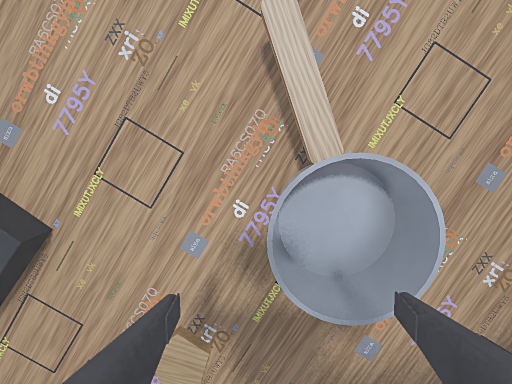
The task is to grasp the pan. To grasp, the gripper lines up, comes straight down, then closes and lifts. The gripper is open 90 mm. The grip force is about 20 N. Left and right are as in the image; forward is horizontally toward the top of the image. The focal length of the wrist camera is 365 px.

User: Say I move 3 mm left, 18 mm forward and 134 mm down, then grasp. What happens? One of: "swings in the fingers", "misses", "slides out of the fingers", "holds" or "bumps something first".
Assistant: swings in the fingers
